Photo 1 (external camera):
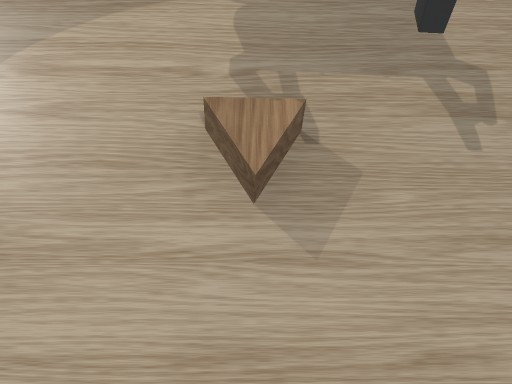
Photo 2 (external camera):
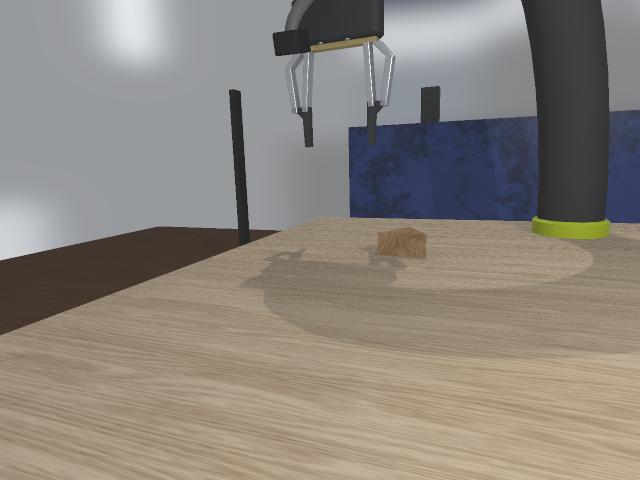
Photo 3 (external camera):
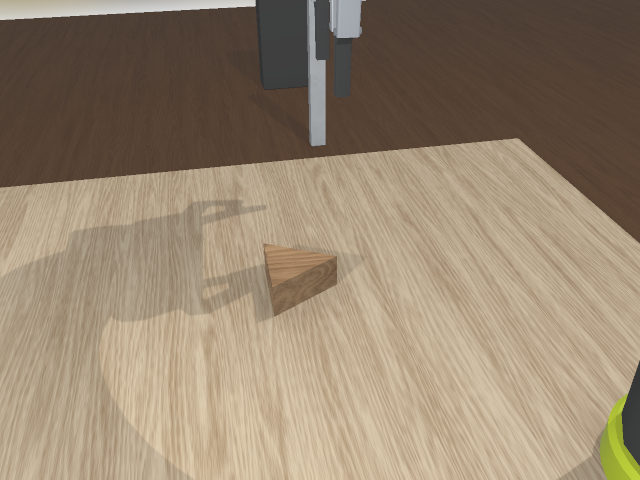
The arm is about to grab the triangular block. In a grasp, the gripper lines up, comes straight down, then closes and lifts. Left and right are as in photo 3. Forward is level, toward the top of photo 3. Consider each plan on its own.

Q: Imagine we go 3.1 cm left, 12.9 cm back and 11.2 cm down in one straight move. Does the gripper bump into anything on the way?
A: Yes.

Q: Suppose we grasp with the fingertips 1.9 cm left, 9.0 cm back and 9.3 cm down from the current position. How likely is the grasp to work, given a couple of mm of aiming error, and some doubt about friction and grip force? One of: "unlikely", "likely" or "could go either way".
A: unlikely

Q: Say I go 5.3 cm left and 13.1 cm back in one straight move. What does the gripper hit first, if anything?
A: Nothing

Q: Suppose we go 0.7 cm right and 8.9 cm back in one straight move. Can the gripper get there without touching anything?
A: Yes.
